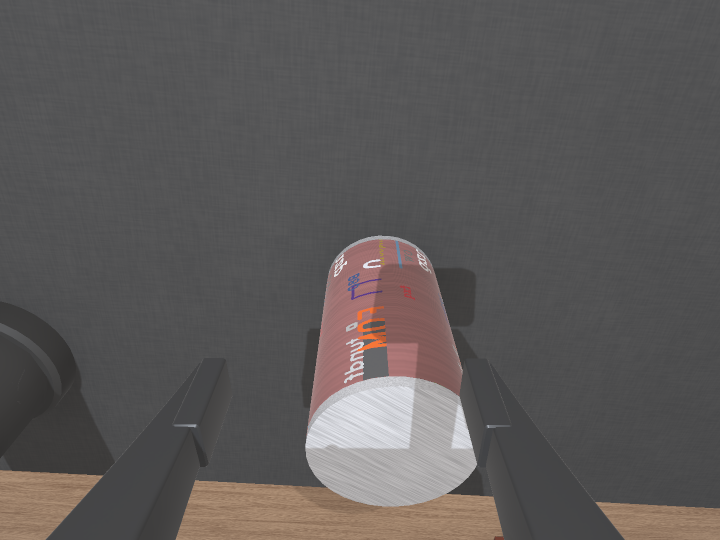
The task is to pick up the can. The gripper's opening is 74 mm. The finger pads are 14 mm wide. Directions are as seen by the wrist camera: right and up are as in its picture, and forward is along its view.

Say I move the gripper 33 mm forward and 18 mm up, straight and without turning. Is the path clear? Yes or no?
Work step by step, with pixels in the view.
Path of the gripper's tip: (345, 377) to (348, 310)
Height above the table: 127 mm to 89 mm
Nothing is in the way.
Answer: Yes

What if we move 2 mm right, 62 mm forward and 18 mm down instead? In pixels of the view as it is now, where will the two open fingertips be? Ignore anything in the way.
(274, 383) and (436, 383)

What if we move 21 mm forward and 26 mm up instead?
(246, 292) and (448, 292)

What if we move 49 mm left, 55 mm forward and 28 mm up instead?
(154, 283) and (322, 283)

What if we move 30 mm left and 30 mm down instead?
(137, 470) and (368, 471)
